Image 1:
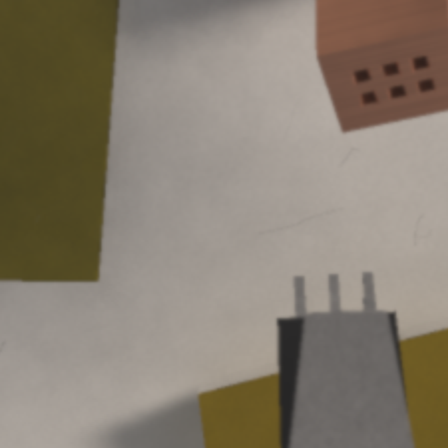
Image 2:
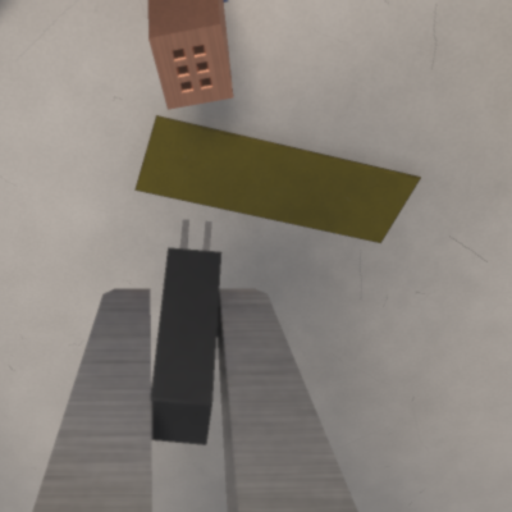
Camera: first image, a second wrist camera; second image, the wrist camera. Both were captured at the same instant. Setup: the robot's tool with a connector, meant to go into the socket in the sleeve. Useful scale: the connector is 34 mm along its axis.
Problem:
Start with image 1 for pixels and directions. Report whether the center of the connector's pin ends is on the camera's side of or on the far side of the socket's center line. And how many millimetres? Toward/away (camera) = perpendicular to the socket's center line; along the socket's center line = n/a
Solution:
0.5 mm to the camera's side
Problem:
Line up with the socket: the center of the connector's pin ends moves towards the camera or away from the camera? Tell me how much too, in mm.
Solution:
0.5 mm away
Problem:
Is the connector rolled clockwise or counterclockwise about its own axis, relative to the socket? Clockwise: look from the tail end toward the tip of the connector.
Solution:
Clockwise
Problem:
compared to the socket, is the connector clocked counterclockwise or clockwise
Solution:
clockwise
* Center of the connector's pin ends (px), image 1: (333, 290)
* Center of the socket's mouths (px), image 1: (393, 82)
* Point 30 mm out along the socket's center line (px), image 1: (406, 275)
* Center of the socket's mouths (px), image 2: (192, 69)
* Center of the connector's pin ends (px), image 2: (196, 237)
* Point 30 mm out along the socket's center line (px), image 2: (200, 195)
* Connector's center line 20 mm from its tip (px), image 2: (186, 340)
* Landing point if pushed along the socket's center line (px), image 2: (188, 103)
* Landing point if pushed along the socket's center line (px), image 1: (329, 82)
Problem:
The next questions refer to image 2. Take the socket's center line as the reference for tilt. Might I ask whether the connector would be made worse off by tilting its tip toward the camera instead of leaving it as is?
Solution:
No
